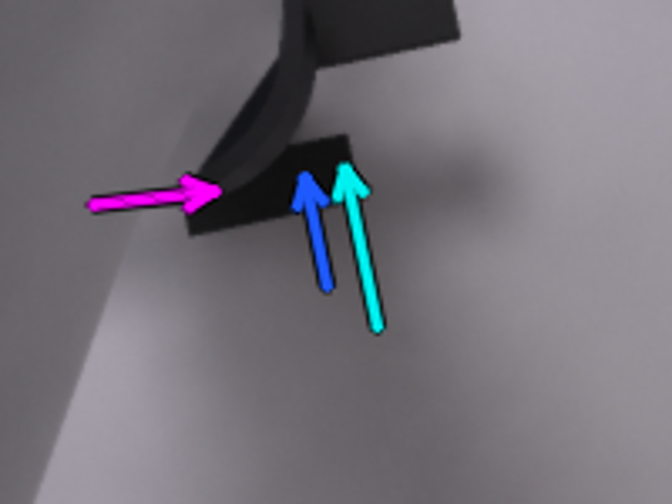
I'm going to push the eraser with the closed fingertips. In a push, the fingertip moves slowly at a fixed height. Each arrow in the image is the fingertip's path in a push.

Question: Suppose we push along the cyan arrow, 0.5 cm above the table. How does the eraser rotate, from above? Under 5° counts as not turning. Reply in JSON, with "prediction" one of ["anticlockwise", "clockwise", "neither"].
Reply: {"prediction": "anticlockwise"}
